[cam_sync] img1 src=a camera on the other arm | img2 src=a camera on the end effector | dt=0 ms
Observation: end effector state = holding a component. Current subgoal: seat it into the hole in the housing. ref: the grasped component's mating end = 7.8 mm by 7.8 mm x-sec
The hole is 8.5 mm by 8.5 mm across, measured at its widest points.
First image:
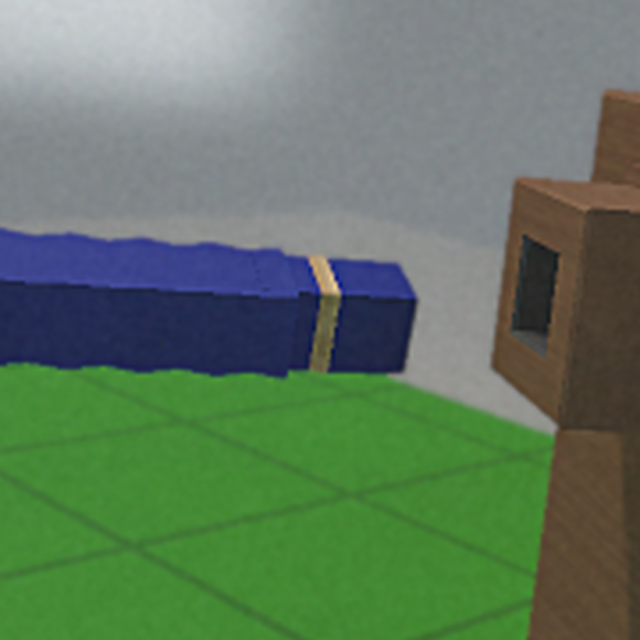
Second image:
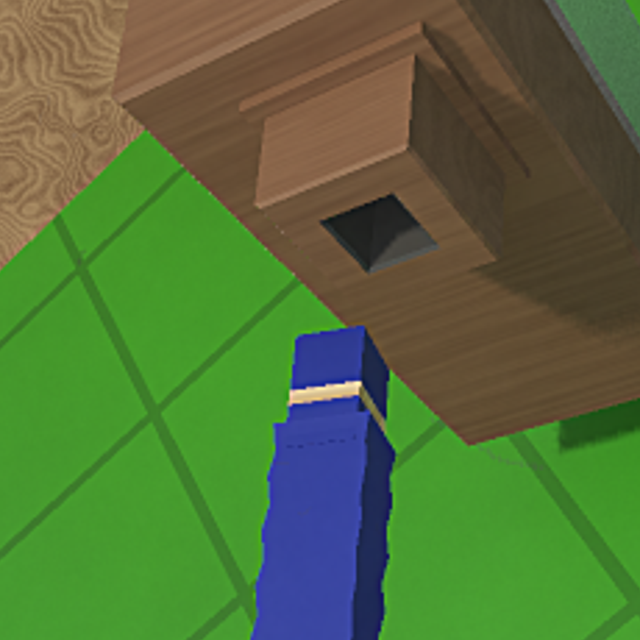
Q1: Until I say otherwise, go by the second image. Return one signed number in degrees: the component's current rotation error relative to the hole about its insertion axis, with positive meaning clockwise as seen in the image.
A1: 14
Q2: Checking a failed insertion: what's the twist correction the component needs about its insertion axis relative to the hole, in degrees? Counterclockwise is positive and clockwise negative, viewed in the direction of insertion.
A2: 14°
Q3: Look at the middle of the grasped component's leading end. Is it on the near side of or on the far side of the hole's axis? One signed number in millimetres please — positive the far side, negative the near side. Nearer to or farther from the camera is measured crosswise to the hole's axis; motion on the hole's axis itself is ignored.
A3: +8
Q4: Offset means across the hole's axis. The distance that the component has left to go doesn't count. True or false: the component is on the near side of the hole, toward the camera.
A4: False
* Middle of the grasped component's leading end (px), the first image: [403, 318]
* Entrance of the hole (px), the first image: [533, 295]
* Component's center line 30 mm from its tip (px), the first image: [68, 299]
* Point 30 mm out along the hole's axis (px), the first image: [196, 274]
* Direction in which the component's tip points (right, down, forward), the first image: [0.96, 0.07, 0.28]
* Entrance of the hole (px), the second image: [380, 235]
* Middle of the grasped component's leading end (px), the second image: [343, 351]
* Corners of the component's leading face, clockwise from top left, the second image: [296, 334], [364, 323], [389, 367], [323, 376]
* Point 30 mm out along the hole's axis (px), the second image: [360, 478]
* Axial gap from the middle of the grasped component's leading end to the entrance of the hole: 10 mm
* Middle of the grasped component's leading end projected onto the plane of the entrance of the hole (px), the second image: [350, 278]
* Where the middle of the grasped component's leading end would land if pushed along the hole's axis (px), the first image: [503, 323]
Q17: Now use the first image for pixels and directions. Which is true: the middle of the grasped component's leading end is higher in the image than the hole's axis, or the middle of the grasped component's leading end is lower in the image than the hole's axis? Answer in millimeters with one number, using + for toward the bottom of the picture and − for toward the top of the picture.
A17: +3
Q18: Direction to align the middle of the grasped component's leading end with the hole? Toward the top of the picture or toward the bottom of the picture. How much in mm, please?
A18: Up, 3 mm
